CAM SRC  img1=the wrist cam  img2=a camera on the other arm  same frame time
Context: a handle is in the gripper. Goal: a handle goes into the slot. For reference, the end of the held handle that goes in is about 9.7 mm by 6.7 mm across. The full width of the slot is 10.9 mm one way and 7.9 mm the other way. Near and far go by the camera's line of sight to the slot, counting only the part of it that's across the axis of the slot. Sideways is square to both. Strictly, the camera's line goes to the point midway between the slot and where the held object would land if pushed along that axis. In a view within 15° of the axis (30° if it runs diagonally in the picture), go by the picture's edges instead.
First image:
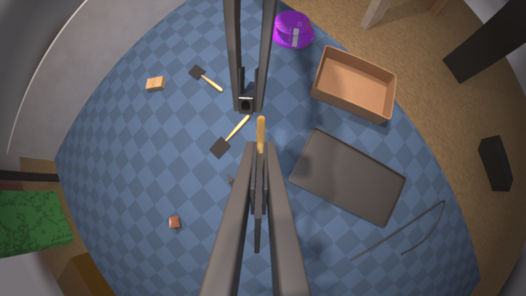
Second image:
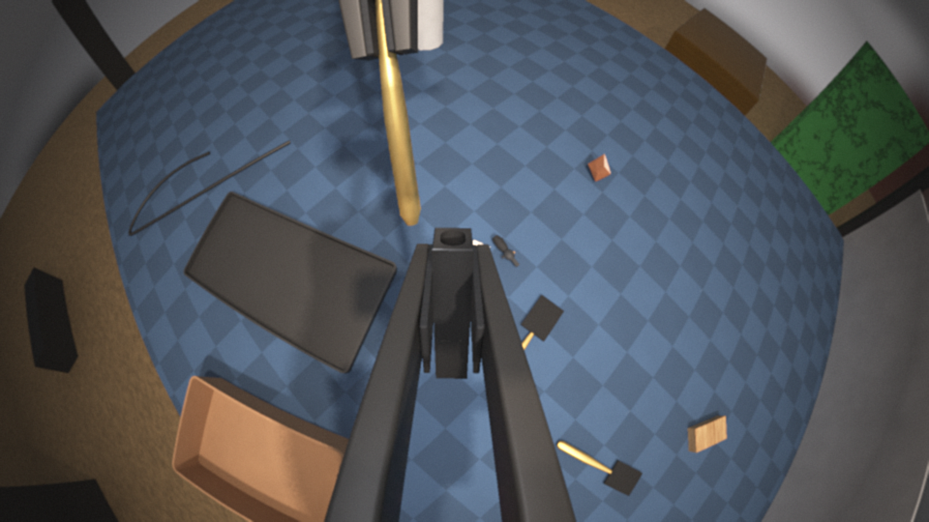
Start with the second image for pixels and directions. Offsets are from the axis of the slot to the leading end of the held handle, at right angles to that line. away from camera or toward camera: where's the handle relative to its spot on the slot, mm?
away from camera, 11.8 mm
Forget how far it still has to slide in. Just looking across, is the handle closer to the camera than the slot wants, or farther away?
farther away
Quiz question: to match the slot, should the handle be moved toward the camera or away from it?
Toward it
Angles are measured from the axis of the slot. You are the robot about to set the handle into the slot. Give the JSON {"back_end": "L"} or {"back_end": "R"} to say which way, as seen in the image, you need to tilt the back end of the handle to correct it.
{"back_end": "R"}
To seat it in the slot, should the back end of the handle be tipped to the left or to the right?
right
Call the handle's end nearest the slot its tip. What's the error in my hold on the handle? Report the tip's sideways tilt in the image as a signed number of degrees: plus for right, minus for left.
6°
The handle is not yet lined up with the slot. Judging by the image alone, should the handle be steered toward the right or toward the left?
Toward the right
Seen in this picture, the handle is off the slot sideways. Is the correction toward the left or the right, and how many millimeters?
Toward the right, 13.0 mm
